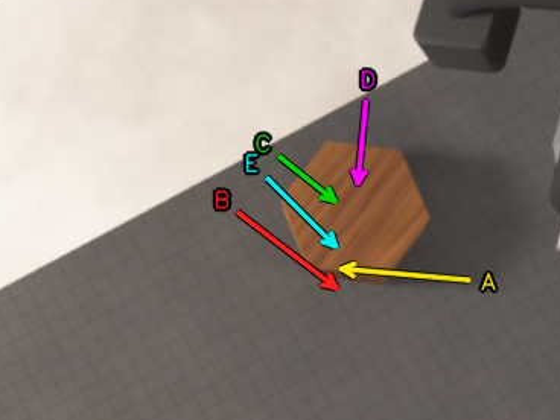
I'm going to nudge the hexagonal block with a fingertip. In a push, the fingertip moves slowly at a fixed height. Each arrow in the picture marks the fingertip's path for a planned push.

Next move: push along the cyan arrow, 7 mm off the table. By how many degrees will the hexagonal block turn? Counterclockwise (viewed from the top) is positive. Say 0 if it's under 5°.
37
